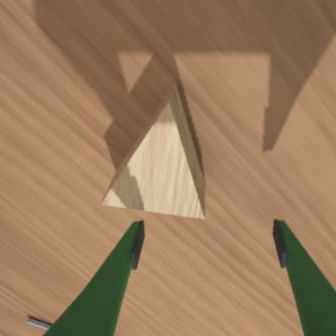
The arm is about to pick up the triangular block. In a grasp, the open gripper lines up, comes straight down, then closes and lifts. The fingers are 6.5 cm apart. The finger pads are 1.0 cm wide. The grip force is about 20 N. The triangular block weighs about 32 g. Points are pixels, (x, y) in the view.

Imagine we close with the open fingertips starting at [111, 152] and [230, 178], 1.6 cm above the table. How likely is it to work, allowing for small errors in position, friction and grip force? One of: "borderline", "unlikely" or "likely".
likely
